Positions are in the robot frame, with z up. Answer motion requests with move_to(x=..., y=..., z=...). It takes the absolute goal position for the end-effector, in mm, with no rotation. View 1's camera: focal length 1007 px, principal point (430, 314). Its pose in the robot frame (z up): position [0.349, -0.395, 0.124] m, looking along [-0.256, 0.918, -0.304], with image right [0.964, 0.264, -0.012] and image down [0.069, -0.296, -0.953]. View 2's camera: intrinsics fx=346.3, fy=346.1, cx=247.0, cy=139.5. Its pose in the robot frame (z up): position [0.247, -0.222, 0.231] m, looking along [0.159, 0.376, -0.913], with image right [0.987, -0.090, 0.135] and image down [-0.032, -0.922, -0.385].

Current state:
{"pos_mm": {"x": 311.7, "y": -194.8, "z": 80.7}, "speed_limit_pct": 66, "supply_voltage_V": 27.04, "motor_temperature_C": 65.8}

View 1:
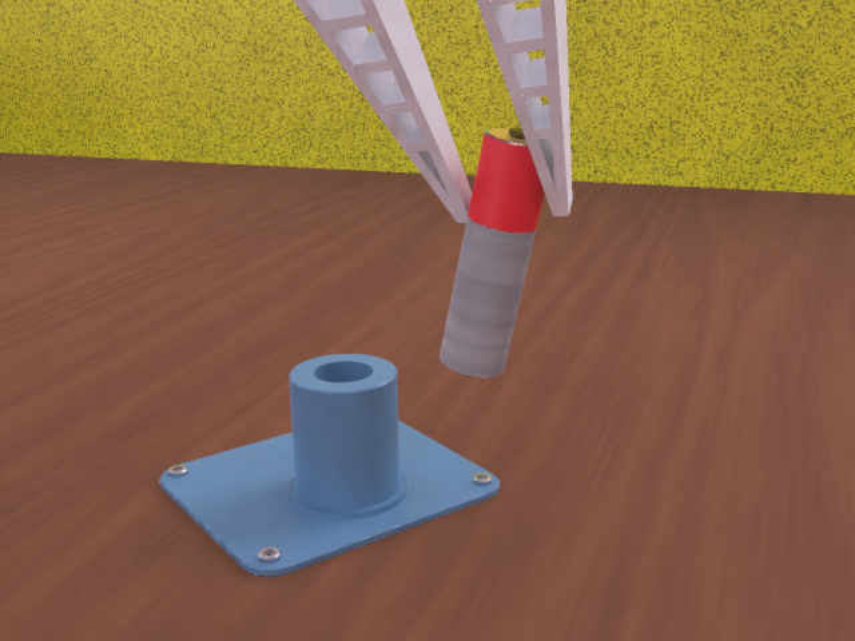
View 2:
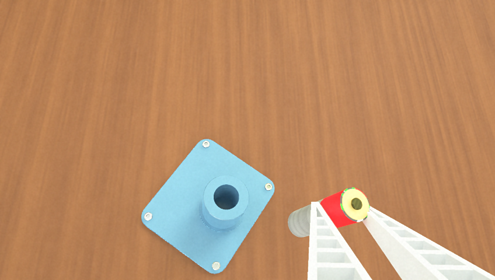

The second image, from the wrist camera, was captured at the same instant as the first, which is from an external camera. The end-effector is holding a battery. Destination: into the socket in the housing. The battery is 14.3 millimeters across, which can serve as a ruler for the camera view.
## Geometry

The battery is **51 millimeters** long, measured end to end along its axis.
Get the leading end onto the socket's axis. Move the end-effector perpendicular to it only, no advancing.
move_to(x=274.6, y=-175.0, z=80.7)
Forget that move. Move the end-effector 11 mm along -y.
move_to(x=311.7, y=-205.8, z=80.7)
